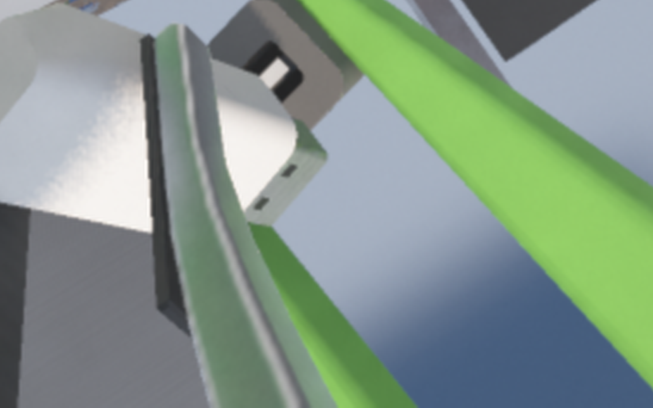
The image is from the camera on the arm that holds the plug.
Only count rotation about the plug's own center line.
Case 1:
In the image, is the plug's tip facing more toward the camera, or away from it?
away

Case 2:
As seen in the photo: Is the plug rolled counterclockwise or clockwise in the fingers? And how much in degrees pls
counterclockwise, 12.7°

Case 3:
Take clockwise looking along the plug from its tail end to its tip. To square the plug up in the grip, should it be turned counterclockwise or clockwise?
clockwise
